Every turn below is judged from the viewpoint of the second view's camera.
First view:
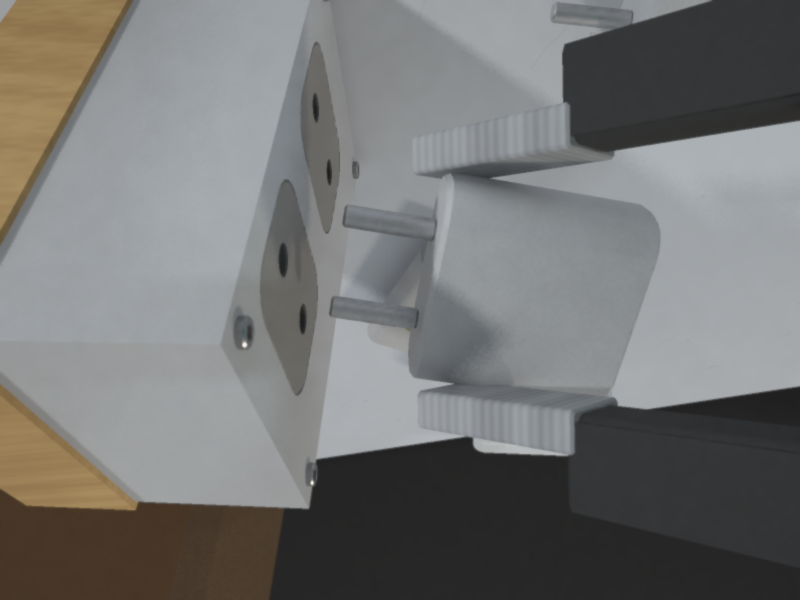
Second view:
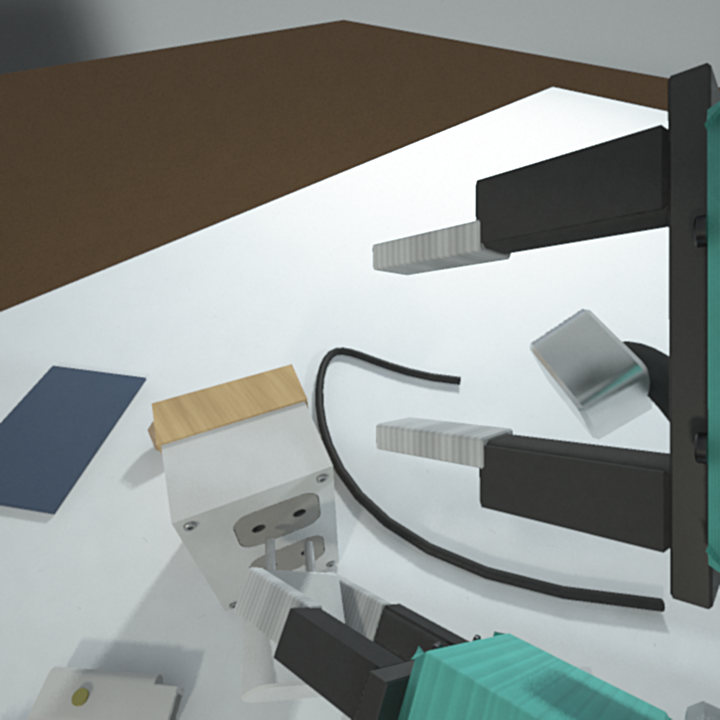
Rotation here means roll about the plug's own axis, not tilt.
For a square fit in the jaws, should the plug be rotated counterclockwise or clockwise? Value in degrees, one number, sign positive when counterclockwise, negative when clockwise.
-22
